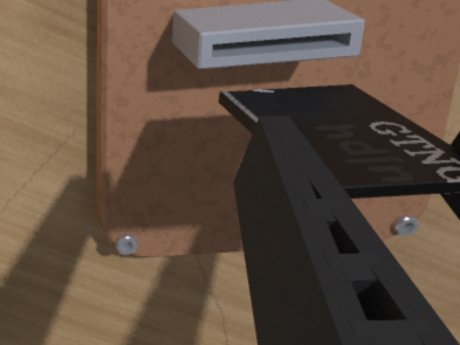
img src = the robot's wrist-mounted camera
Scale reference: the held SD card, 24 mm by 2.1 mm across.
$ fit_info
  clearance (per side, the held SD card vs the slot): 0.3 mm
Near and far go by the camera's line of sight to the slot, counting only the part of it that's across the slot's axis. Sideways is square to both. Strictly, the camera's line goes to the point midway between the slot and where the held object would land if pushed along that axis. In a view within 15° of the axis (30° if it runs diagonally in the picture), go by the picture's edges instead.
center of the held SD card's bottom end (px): x=284, y=92
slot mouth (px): x=280, y=45
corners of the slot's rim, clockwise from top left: x=212, y=44, x=351, y=32, x=349, y=46, x=211, y=57
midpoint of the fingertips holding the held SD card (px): x=364, y=147
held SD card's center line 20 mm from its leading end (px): x=356, y=146
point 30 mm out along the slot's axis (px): x=388, y=120
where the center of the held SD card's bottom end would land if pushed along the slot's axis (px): x=274, y=84
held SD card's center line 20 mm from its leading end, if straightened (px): x=350, y=147
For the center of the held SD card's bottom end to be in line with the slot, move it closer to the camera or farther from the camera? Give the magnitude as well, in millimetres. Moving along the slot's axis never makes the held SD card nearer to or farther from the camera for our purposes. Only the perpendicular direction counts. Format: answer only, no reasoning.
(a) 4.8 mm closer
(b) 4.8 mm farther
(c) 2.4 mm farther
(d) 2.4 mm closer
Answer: a
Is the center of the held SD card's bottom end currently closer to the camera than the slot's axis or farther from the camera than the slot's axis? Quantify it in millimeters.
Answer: 4.8 mm farther
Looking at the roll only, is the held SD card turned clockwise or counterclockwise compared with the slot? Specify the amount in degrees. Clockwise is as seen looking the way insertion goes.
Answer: 3° clockwise
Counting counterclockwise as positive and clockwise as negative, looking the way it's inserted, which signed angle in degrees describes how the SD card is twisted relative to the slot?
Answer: -3°
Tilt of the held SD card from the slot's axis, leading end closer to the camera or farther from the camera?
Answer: closer
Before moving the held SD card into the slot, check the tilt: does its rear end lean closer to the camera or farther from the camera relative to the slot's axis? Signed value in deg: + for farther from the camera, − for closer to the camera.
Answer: +2
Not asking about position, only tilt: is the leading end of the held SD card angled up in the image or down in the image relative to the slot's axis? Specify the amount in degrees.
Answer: 2° down
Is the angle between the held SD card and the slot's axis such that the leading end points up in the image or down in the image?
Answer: down
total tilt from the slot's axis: 2°
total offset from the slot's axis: 7.8 mm
